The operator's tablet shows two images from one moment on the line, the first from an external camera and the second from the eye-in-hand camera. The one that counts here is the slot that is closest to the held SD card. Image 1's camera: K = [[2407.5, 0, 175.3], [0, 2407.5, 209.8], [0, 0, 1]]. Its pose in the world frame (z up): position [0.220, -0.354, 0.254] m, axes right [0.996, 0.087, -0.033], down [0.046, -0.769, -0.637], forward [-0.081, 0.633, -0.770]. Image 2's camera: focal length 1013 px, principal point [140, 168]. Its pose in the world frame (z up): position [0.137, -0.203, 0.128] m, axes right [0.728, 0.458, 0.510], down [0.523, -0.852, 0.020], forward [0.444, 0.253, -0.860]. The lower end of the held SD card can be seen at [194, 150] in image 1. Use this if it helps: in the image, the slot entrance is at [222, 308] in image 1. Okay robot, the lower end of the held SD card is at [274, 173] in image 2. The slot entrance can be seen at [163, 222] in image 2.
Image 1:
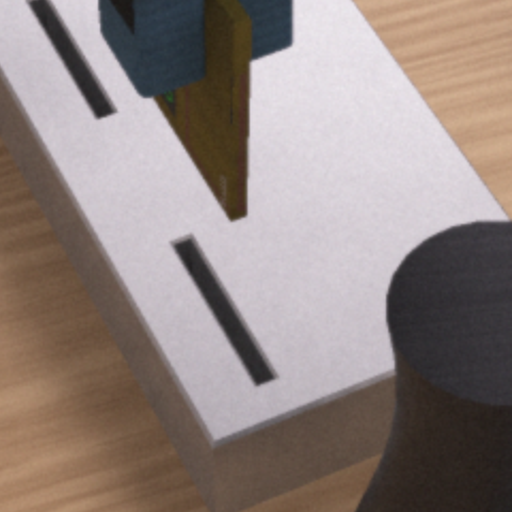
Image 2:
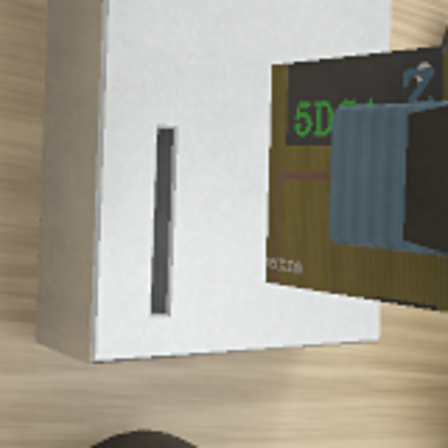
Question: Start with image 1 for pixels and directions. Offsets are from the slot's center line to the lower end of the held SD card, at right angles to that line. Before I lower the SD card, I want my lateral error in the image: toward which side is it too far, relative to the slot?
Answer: The left.
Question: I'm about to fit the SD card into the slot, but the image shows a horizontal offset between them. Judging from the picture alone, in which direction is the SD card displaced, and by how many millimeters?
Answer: Left, 2.7 mm.
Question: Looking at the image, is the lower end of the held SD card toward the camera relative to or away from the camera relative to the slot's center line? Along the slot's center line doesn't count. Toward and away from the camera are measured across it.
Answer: Away
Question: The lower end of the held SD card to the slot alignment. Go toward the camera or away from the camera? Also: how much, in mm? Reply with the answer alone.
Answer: Toward, 6.3 mm
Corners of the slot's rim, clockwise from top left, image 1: [172, 242], [190, 236], [275, 376], [257, 383]
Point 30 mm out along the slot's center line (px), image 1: [218, 149]
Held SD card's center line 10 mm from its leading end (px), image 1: [194, 92]
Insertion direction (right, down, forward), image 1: [0.03, 0.64, 0.77]
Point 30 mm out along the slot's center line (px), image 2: [316, 240]
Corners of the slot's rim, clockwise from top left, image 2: [159, 128], [175, 129], [168, 315], [152, 315]
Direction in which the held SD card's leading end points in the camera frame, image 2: [-0.54, -0.01, 0.84]
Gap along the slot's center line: 22.7 mm
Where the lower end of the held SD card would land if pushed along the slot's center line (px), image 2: [166, 169]
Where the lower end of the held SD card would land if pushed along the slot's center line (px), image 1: [199, 269]
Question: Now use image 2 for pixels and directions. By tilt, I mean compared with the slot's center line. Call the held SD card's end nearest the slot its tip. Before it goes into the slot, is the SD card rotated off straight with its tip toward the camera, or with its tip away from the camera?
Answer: It's rotated with its tip toward the camera.
